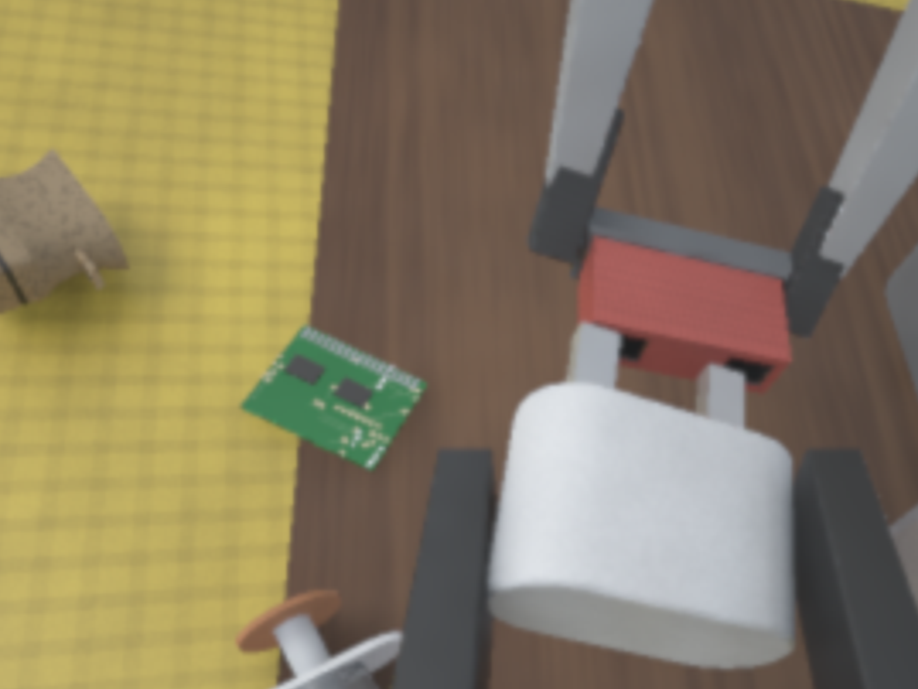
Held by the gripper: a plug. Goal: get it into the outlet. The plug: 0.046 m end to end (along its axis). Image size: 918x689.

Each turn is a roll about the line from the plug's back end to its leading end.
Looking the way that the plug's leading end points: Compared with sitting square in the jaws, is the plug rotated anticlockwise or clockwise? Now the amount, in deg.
20 degrees clockwise
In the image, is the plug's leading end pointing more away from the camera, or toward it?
Away
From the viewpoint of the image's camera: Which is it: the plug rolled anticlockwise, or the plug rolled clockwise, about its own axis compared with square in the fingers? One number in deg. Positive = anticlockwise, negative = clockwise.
-20
